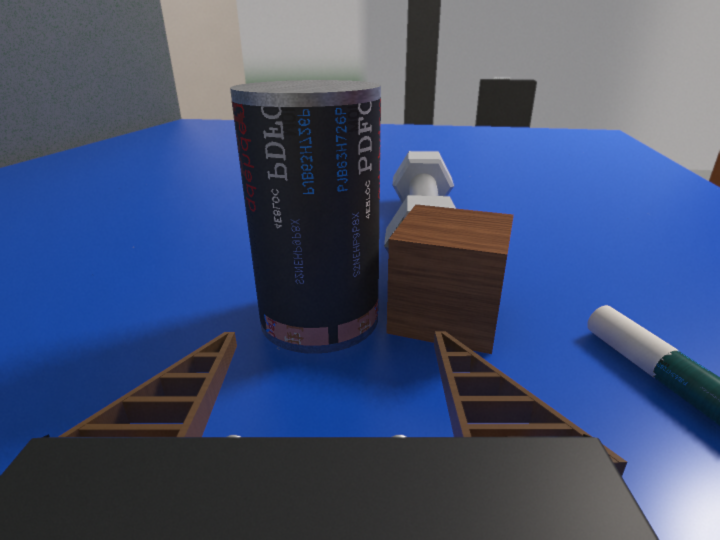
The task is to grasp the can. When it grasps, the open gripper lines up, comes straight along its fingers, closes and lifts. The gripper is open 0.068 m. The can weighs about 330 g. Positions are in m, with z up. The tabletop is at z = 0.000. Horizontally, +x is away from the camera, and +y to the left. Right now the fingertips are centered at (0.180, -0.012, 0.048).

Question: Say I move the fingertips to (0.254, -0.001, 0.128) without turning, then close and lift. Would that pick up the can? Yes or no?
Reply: No

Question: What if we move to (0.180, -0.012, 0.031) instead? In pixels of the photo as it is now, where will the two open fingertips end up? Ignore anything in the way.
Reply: (242, 377) and (431, 377)
